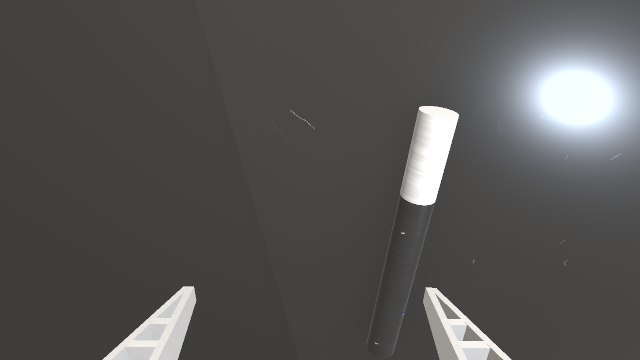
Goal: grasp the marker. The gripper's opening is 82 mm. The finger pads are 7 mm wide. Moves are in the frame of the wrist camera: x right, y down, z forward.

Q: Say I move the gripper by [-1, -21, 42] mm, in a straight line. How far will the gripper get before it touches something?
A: About 41 mm
